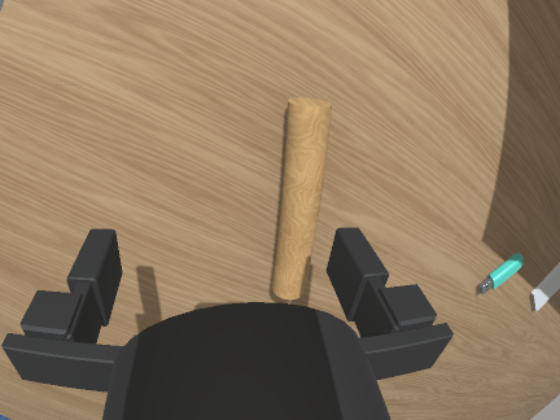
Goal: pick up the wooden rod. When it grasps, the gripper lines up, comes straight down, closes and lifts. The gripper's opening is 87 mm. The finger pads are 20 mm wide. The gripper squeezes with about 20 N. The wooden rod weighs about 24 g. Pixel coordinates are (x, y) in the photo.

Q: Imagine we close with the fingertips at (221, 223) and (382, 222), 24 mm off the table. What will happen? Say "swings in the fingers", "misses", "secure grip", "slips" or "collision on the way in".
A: misses
